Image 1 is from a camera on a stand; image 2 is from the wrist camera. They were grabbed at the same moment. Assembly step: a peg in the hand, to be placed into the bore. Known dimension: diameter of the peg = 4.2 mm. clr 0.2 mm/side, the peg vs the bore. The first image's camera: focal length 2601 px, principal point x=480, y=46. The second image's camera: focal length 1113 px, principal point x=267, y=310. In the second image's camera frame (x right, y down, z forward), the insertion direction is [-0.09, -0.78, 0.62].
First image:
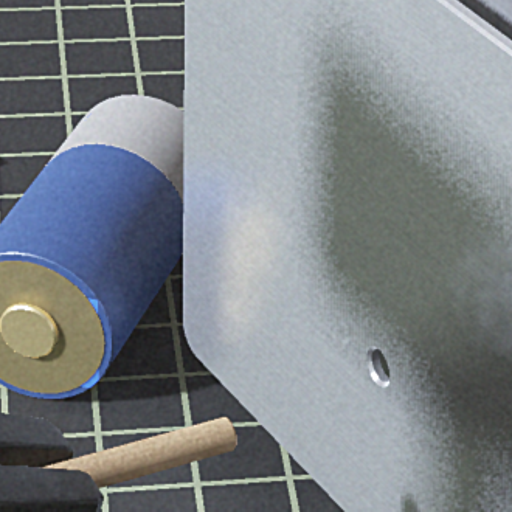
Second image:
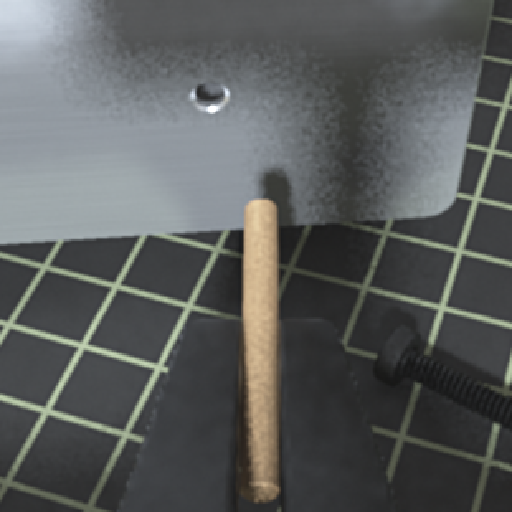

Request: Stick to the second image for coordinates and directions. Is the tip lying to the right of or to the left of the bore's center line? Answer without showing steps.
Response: Right
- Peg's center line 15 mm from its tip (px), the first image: x=116, y=465
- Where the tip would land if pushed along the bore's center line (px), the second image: x=246, y=82

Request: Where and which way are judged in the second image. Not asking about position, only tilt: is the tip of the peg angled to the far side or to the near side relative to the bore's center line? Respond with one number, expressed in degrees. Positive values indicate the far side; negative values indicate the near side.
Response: 0
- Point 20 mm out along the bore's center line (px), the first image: x=244, y=413
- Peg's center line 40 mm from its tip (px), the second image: x=259, y=482

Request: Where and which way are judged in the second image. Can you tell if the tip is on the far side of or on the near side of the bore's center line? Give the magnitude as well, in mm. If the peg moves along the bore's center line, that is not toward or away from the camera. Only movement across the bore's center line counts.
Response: Near side, 2.1 mm

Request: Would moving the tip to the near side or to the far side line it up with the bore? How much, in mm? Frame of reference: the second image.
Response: Far side, 2.1 mm
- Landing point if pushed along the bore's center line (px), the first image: x=401, y=373
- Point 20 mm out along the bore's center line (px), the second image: x=218, y=196
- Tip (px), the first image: x=230, y=433
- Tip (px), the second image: x=261, y=209
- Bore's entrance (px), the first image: x=378, y=366
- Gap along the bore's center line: 25.0 mm
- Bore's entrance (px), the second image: x=209, y=96
